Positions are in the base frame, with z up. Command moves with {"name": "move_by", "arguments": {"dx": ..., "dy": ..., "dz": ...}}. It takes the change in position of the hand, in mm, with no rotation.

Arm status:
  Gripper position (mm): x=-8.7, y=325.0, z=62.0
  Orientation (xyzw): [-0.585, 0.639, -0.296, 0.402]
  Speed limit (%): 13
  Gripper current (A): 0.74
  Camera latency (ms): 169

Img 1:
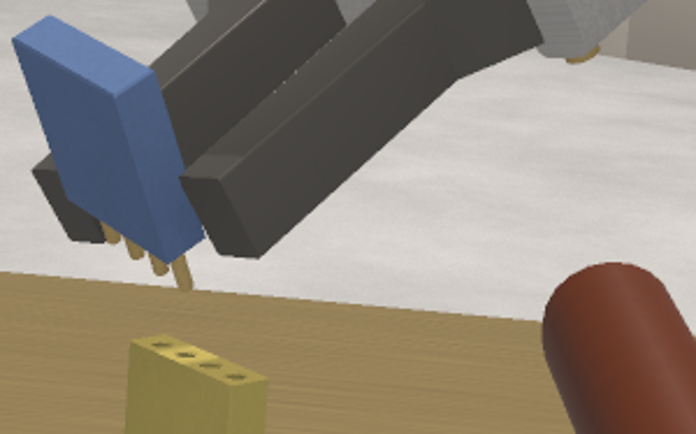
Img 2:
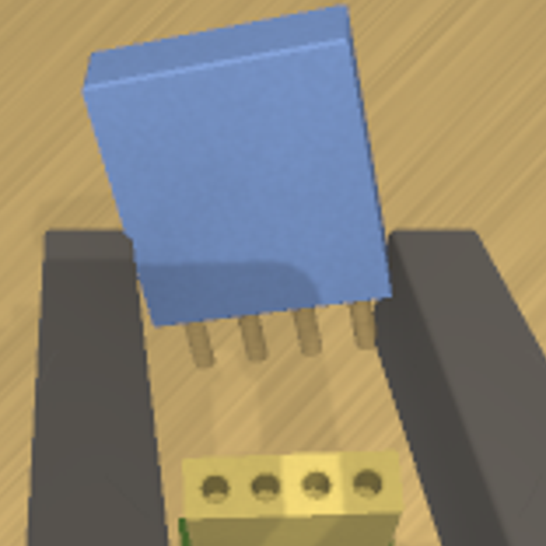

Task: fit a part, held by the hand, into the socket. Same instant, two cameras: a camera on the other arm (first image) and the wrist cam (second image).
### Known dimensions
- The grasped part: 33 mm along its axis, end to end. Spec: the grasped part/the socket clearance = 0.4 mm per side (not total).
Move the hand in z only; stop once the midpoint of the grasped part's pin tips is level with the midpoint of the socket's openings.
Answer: {"name": "move_by", "arguments": {"dx": 0.0, "dy": 0.0, "dz": -14.0}}

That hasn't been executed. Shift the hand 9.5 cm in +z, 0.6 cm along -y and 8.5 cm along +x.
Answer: {"name": "move_by", "arguments": {"dx": 85.0, "dy": -6.0, "dz": 95.0}}
